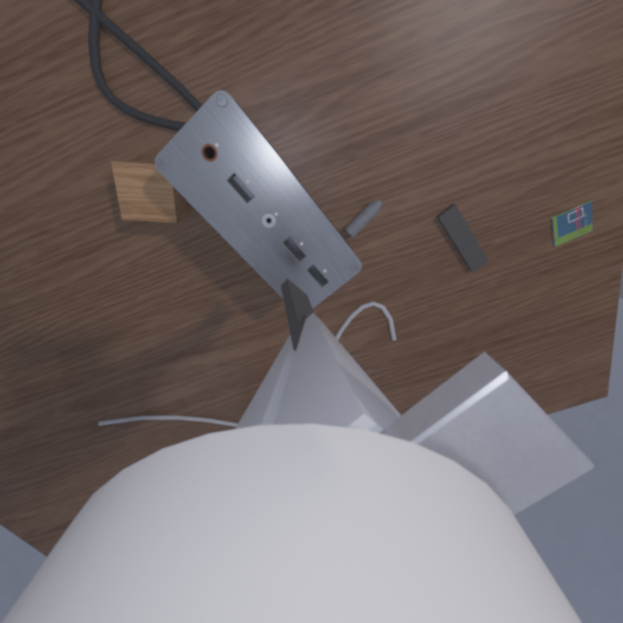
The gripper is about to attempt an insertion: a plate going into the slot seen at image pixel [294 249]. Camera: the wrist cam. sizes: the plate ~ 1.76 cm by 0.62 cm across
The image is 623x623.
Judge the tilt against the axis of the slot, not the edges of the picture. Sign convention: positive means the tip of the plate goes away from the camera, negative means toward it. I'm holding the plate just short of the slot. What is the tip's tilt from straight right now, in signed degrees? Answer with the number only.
-2

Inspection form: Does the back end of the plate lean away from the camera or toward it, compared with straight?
The back end leans 2° away from the camera.

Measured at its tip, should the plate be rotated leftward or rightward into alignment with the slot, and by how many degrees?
Rightward, 5°

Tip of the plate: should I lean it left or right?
Right.

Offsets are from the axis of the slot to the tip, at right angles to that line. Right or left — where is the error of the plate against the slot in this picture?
Left

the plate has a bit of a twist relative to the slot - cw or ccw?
ccw

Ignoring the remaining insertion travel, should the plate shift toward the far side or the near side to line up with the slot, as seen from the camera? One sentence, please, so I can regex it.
It should shift toward the near side.

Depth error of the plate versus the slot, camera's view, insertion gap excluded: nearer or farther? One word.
farther

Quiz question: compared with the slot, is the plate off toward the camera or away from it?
Away from it
